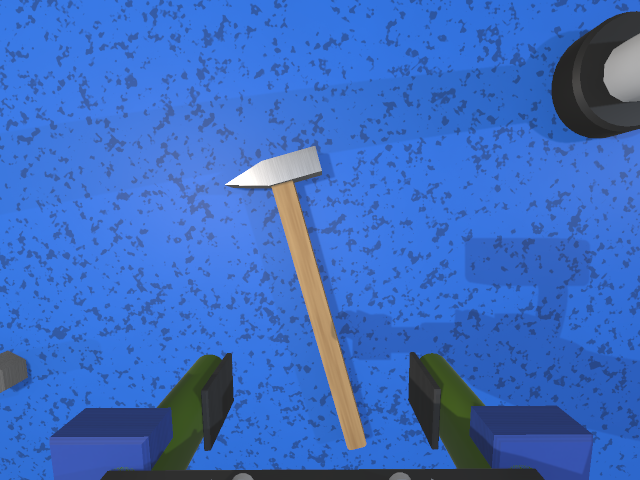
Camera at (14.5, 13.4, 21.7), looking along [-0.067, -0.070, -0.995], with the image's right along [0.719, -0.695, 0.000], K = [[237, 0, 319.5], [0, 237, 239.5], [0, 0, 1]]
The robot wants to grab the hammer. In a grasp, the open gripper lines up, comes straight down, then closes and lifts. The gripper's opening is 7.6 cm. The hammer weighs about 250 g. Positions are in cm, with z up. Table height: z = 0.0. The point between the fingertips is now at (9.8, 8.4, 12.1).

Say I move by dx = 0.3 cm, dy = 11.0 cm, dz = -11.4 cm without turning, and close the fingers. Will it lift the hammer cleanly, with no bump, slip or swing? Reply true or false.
false

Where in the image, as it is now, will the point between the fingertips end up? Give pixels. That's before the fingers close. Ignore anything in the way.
(236, 203)

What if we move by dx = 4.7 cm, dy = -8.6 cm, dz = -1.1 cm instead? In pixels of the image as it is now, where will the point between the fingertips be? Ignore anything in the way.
(511, 417)

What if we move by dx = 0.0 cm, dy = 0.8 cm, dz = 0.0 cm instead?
(308, 364)

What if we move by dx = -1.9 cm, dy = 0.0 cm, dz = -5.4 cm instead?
(299, 340)

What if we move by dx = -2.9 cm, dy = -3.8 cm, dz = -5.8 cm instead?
(329, 384)

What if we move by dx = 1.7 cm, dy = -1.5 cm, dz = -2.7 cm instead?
(362, 341)

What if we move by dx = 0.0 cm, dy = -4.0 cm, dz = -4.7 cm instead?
(363, 369)

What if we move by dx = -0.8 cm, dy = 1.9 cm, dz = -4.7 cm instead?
(291, 314)

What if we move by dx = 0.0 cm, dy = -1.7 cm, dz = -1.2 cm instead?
(344, 382)
